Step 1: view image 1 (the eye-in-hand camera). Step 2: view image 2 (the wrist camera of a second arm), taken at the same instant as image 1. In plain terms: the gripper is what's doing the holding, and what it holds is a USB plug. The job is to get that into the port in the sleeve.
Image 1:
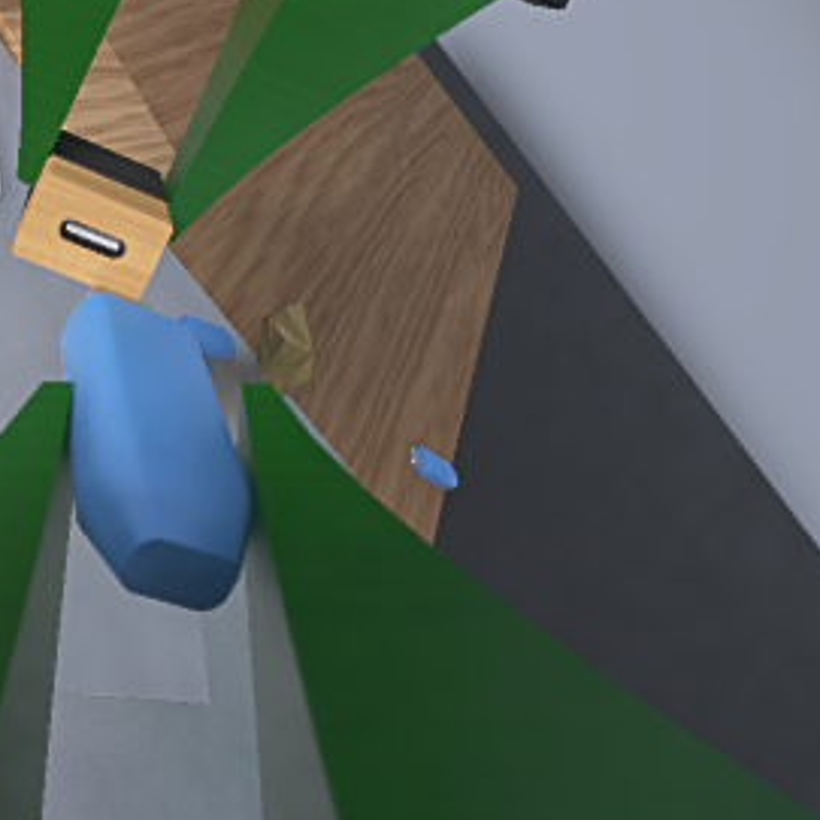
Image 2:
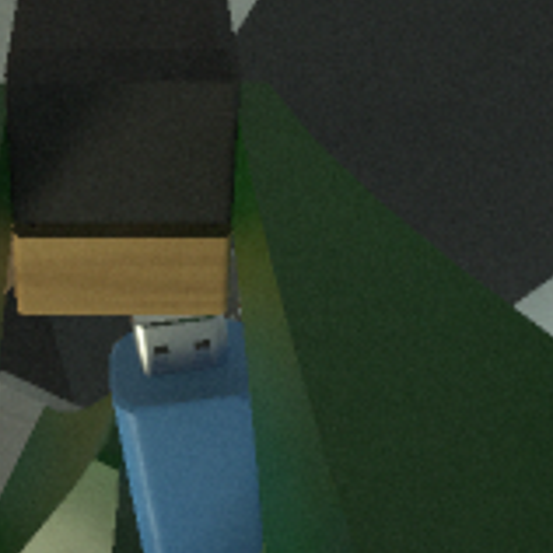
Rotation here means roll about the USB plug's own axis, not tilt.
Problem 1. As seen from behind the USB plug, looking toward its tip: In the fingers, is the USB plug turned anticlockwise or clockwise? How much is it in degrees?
27° clockwise
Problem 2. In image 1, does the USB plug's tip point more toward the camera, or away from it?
away
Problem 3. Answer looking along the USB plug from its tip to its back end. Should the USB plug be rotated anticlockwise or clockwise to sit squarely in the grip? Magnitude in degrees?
27° clockwise
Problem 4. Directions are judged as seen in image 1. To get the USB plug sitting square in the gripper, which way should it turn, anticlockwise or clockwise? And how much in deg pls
27° anticlockwise
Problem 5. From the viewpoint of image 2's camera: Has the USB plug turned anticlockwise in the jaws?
yes
